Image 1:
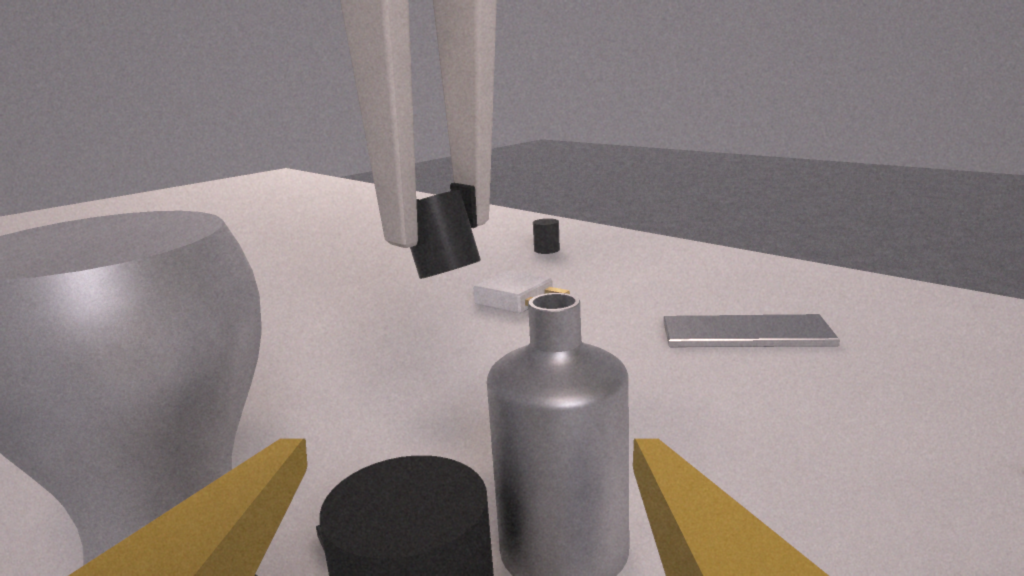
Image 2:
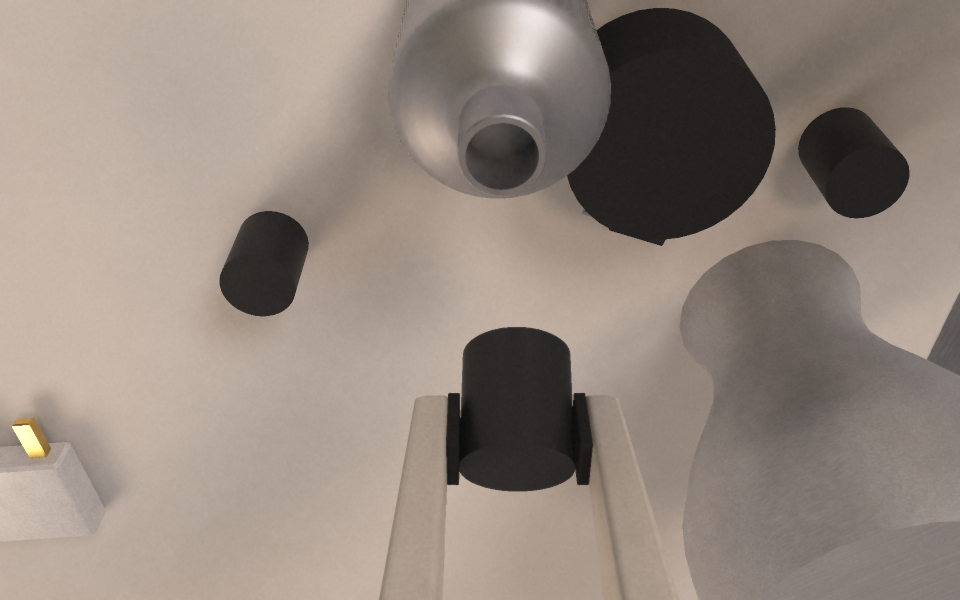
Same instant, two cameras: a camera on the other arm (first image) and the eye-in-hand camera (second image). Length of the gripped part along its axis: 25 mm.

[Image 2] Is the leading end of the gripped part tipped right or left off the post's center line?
right
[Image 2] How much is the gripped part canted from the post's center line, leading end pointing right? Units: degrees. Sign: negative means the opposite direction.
2
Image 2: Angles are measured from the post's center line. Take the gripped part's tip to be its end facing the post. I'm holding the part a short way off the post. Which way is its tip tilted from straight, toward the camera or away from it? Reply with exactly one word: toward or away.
toward
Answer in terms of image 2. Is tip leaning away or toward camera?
toward
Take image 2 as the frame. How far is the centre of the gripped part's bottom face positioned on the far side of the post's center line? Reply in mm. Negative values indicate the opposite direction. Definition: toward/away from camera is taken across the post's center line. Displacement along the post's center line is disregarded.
42.1
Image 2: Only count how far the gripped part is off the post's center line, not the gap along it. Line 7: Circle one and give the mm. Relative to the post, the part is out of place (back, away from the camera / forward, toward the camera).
Back, away from the camera, 42.1 mm
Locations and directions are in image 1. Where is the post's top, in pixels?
(553, 301)
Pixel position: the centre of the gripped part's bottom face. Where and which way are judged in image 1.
(450, 269)
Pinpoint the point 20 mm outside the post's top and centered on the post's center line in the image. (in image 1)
(551, 237)
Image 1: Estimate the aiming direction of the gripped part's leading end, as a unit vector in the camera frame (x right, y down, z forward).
[0.29, 0.96, 0.08]
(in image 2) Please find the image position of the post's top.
(502, 157)
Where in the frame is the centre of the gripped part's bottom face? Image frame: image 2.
(516, 354)
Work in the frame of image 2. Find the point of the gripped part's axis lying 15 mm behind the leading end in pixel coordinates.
(516, 422)
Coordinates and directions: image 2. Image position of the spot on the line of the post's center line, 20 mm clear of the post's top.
(504, 215)
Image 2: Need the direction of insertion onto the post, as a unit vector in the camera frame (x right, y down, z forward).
[0.00, -0.59, 0.81]
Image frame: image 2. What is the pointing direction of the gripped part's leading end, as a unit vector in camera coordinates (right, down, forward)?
[0.02, -0.82, 0.57]
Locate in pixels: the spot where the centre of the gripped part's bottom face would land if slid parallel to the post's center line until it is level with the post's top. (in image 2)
(515, 343)
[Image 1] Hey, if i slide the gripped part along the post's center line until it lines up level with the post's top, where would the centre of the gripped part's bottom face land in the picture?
(451, 280)
